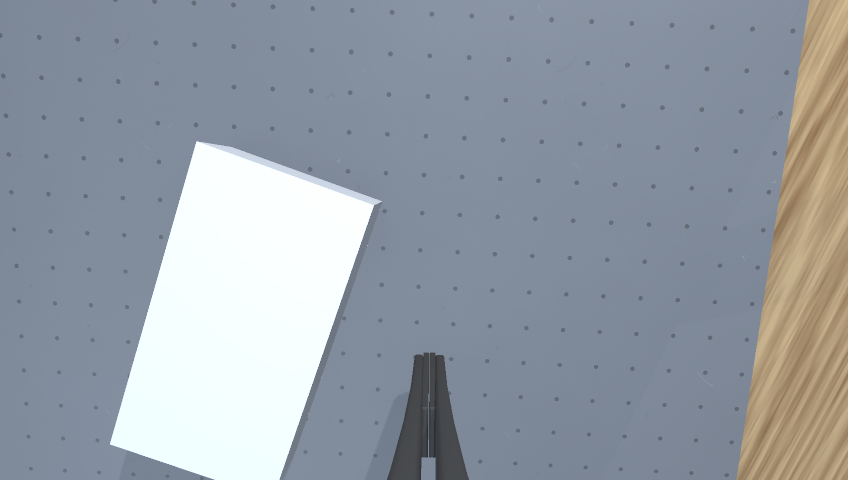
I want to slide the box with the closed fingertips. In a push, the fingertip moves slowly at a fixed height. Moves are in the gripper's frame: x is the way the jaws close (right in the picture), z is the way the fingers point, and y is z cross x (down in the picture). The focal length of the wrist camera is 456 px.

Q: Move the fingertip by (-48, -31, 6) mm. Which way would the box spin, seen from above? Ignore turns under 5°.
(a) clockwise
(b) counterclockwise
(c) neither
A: b

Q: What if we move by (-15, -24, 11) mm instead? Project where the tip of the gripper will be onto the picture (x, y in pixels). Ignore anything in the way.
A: (387, 296)

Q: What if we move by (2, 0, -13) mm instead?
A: (435, 398)
